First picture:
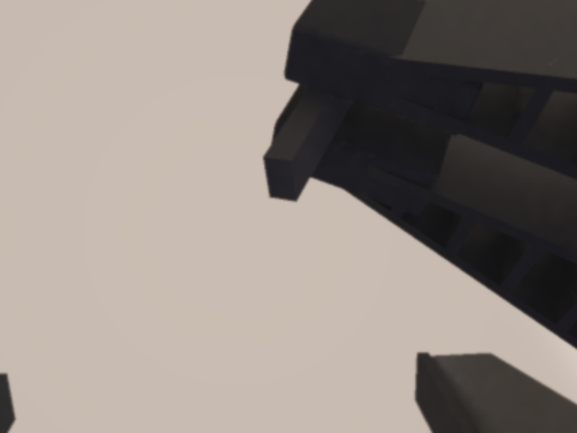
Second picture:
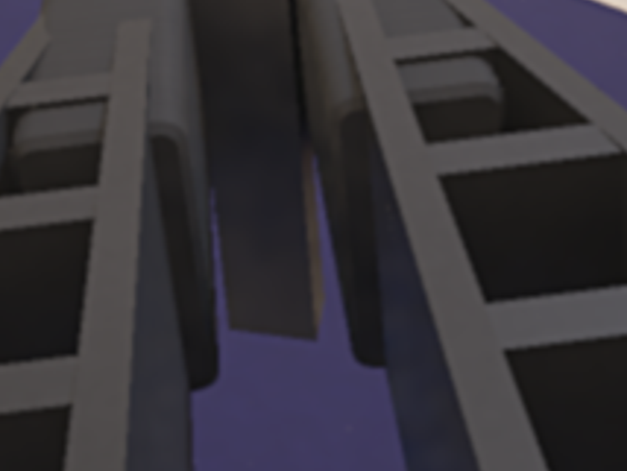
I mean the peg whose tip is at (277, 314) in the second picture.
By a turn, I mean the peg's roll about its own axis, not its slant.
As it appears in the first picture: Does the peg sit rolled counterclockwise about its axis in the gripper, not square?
Yes
